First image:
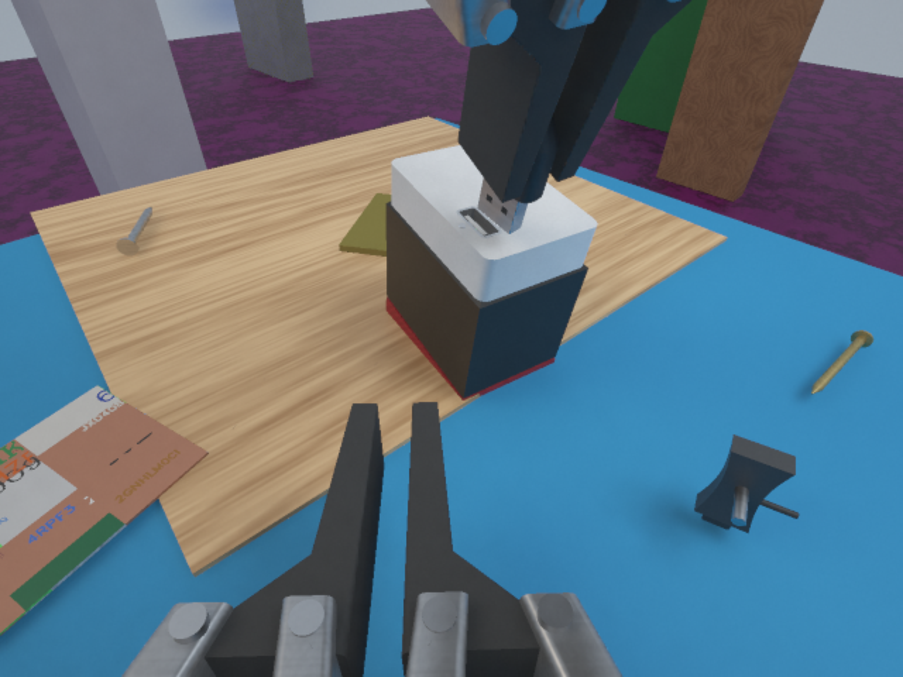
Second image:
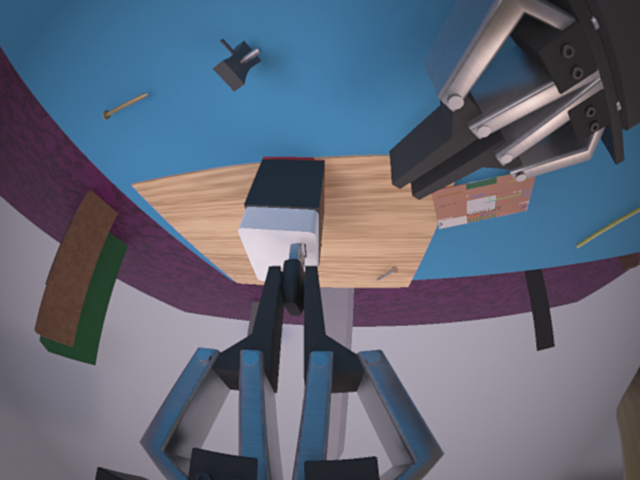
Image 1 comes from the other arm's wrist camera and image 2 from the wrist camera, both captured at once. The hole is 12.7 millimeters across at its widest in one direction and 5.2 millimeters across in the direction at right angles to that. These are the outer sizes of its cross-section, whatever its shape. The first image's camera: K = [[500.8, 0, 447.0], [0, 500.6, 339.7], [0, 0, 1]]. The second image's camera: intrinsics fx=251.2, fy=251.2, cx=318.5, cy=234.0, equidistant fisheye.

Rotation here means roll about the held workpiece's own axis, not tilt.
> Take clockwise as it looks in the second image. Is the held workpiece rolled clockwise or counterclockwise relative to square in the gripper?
counterclockwise
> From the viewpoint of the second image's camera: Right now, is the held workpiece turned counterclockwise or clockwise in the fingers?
counterclockwise
